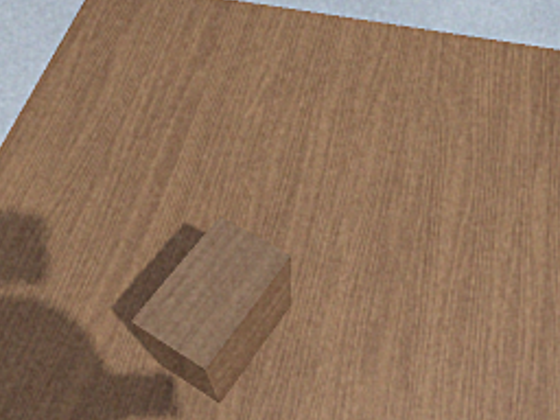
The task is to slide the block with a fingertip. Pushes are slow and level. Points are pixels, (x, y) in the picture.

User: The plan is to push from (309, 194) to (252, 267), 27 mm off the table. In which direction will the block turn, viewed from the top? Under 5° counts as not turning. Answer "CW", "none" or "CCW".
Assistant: none

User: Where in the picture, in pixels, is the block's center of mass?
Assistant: (220, 312)

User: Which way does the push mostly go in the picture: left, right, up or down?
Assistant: down
